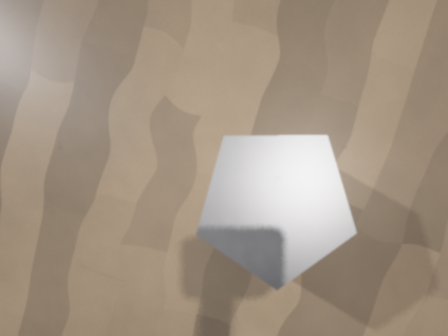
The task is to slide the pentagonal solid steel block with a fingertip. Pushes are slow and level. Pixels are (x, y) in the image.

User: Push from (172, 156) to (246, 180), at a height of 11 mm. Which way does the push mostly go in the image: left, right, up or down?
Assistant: right

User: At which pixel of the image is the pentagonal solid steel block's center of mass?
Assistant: (276, 208)

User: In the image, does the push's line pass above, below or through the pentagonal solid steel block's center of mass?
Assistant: Above it

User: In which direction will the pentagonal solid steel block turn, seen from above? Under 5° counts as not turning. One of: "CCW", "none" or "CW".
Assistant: CW
